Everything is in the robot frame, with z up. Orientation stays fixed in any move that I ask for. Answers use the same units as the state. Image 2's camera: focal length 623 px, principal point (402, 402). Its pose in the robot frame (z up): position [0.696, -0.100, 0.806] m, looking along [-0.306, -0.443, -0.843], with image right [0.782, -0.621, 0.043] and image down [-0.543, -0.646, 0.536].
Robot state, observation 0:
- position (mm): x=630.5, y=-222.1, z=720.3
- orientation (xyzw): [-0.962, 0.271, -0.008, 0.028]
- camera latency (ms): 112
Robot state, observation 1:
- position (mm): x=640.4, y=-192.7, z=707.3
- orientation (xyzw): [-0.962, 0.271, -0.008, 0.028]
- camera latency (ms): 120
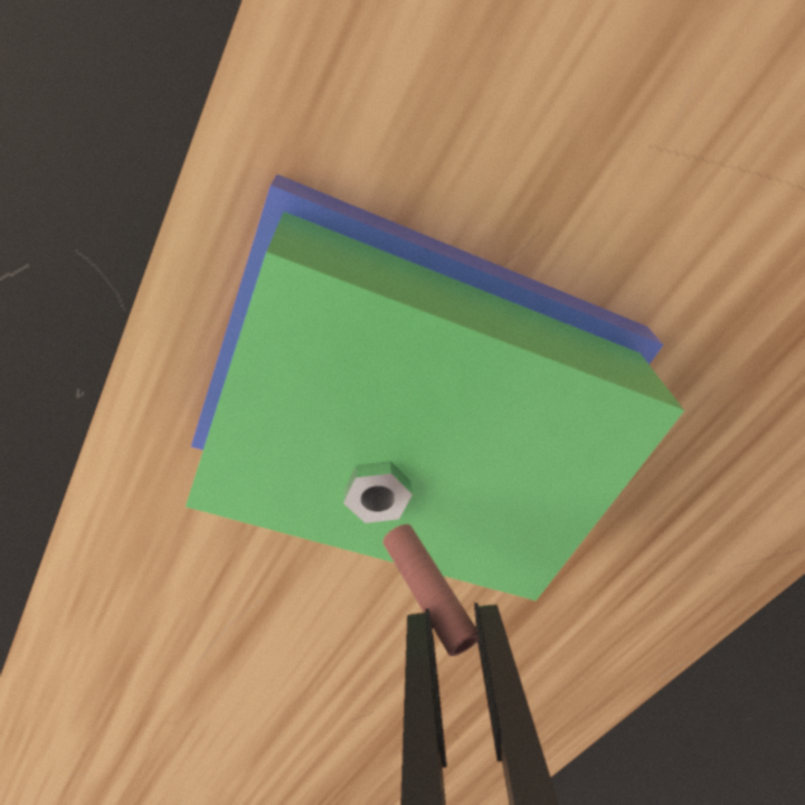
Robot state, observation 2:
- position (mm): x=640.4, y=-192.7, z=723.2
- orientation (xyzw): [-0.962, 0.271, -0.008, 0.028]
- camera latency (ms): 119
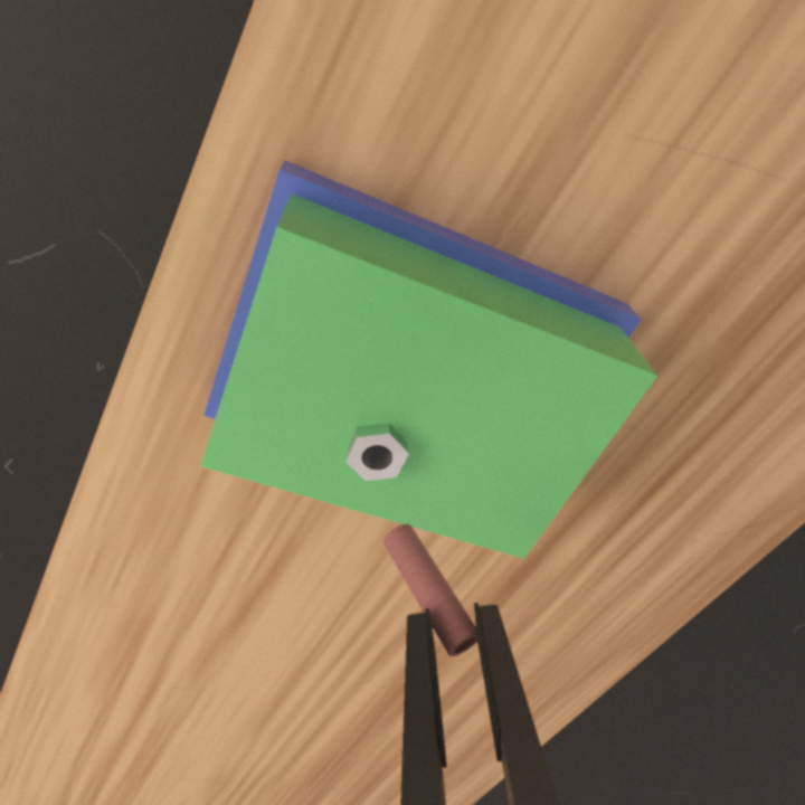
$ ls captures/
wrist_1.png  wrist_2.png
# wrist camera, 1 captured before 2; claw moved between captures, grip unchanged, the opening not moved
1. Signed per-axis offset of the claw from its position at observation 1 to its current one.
x=0.0, y=0.0, z=15.9
